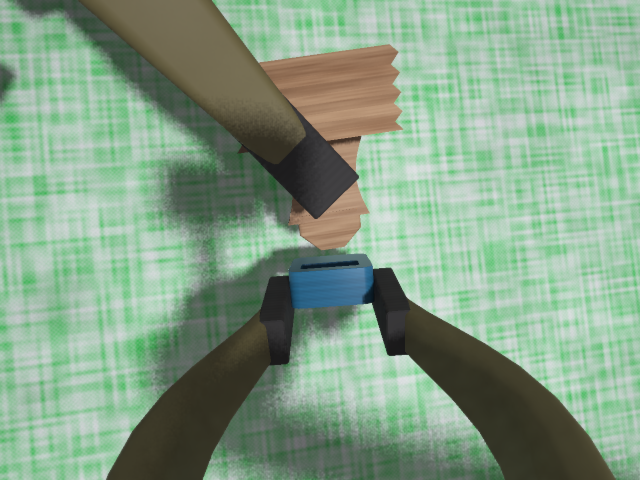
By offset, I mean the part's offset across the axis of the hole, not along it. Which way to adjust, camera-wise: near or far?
Far.
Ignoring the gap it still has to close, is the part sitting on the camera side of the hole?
Yes
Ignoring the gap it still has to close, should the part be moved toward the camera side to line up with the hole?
No
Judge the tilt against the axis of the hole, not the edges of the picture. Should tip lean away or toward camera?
toward
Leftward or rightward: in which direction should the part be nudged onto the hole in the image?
Leftward
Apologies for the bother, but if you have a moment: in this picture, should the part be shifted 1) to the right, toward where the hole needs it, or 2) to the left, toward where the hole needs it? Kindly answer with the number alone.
2
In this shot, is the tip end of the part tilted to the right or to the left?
It's tilted to the right.
